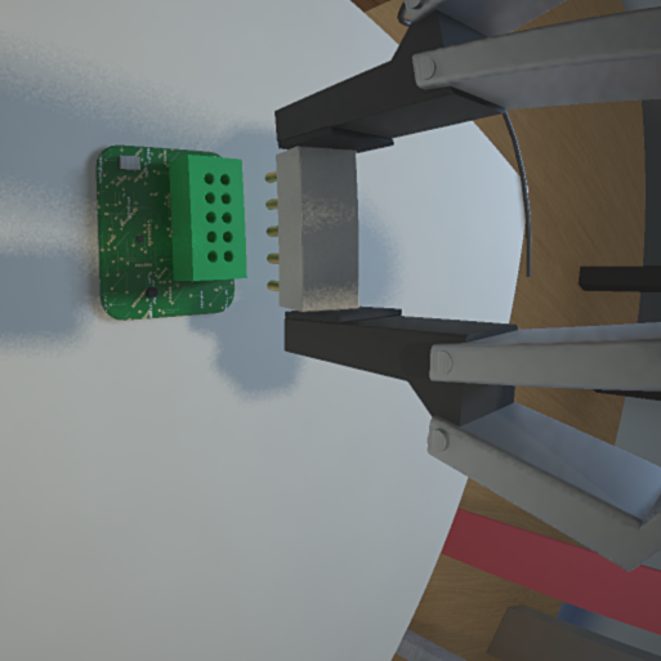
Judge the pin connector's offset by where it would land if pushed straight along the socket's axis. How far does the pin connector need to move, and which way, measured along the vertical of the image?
7.6 mm toward the top
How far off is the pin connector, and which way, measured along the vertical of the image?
7.6 mm toward the bottom
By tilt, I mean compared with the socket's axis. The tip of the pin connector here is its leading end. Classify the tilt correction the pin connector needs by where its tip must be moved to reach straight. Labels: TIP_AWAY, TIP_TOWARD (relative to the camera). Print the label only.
TIP_TOWARD
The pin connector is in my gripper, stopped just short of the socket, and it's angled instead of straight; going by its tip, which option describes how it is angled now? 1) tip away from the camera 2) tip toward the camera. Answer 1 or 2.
1
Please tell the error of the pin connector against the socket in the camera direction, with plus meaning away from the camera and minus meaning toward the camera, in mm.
-20.2 mm
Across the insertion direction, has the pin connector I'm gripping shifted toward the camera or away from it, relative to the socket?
It has shifted toward the camera.
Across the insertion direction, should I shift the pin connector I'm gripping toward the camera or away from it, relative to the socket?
I should shift it away from the camera.
